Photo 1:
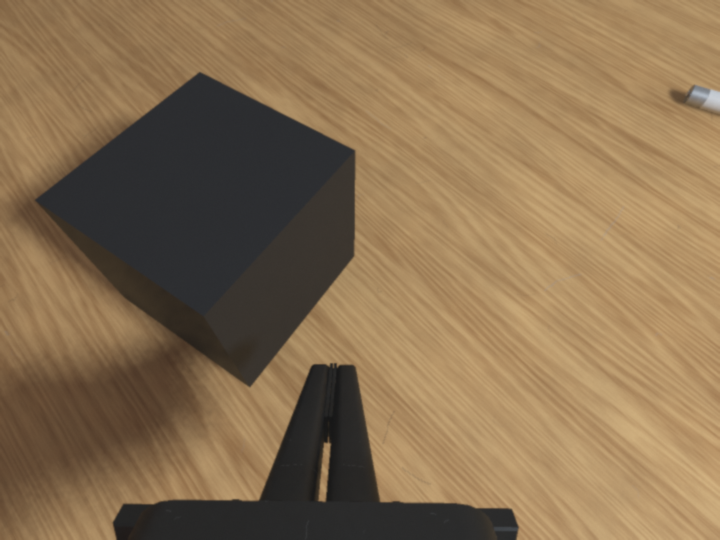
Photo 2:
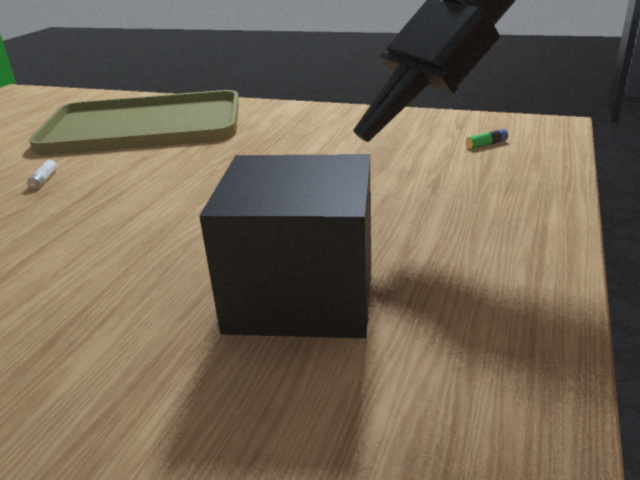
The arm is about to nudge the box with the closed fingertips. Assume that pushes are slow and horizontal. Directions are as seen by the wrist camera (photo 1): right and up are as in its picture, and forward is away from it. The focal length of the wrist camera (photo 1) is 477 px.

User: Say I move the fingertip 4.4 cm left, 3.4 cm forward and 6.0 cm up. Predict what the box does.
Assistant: It slides along with almost no turn.

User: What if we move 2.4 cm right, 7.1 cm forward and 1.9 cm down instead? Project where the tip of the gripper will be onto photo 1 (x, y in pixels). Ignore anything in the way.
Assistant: (387, 380)

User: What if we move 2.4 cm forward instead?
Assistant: (336, 362)

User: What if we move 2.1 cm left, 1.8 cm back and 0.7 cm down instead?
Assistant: (267, 407)

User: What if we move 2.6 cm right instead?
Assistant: (405, 374)

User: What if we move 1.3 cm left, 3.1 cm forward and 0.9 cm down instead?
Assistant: (306, 380)

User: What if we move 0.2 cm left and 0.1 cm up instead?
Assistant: (328, 371)

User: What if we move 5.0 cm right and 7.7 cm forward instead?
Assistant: (437, 342)
